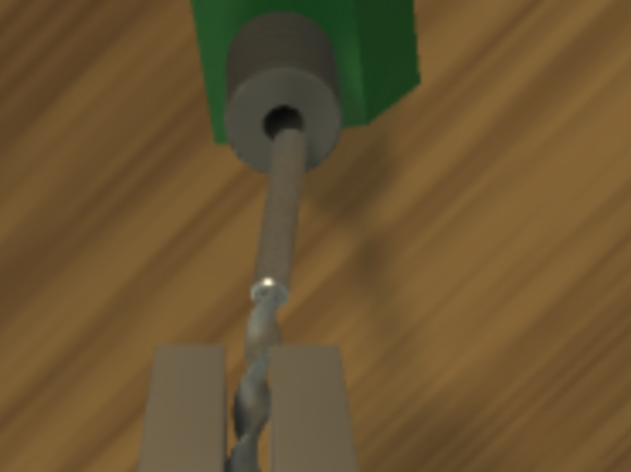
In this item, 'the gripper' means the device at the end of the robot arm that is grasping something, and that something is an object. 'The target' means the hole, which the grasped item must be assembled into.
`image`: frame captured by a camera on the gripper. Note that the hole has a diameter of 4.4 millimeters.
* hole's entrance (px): (283, 124)
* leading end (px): (291, 140)
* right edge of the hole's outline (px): (304, 123)
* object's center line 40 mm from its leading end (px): (253, 409)
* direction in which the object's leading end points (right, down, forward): [0.10, -0.70, 0.71]
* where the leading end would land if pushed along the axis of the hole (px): (291, 134)
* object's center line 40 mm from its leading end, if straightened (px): (302, 345)
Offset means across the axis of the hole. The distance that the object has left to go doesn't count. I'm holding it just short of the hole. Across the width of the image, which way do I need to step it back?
To the left.
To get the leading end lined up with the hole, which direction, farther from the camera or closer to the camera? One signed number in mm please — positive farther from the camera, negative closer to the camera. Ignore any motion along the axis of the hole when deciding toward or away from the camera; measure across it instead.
-1
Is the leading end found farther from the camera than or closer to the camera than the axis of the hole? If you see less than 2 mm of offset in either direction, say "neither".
neither
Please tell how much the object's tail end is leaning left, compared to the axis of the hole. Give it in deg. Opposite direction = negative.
7
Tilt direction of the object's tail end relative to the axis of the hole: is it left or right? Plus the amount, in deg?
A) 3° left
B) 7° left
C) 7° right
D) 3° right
B
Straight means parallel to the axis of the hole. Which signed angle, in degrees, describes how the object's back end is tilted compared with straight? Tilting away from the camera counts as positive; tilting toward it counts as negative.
+10°
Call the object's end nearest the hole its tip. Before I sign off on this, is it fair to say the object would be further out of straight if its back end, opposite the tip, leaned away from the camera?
Yes
